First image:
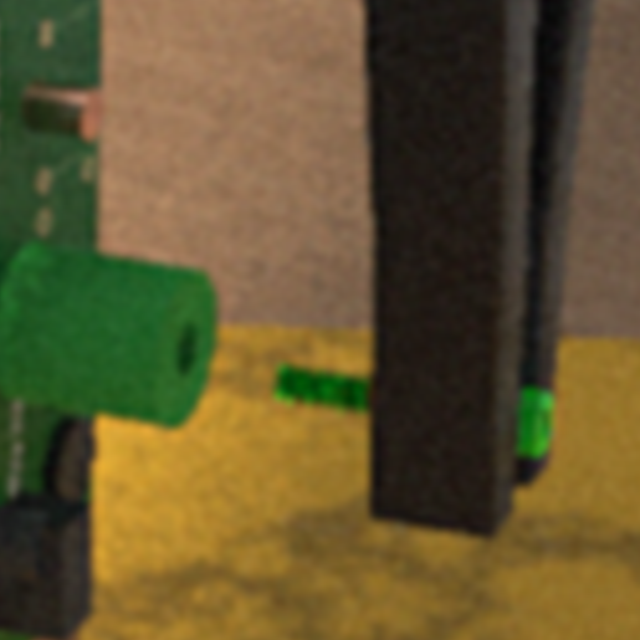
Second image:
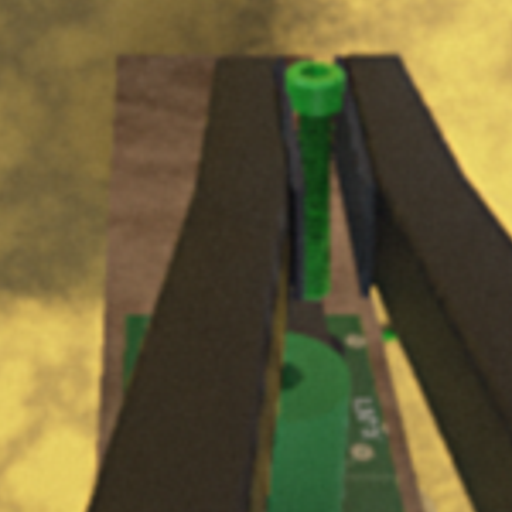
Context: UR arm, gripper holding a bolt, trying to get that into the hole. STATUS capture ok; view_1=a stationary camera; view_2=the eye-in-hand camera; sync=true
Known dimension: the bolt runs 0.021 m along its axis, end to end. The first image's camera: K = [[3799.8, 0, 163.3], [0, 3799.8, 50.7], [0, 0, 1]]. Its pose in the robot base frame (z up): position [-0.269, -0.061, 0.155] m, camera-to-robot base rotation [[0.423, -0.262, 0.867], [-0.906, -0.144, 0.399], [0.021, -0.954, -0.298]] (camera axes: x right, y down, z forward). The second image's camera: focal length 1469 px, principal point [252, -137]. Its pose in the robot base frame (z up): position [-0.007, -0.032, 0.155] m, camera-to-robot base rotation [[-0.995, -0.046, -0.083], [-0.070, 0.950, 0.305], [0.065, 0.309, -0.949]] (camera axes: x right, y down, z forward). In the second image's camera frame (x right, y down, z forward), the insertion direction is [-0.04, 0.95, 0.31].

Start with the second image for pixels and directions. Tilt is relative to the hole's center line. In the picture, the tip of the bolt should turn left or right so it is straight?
left

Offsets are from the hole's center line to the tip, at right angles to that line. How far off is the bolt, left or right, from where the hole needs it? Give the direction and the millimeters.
3 mm right

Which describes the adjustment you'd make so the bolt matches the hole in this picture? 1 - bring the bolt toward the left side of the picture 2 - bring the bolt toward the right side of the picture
1
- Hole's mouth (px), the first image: [187, 349]
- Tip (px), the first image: [279, 381]
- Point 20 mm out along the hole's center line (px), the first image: [434, 394]
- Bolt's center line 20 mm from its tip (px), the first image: [537, 422]
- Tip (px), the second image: [313, 289]
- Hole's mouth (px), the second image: [279, 375]
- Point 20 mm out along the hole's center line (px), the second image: [290, 172]
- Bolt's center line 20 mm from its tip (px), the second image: [315, 78]
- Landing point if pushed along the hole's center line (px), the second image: [308, 374]
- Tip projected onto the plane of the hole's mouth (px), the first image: [173, 361]
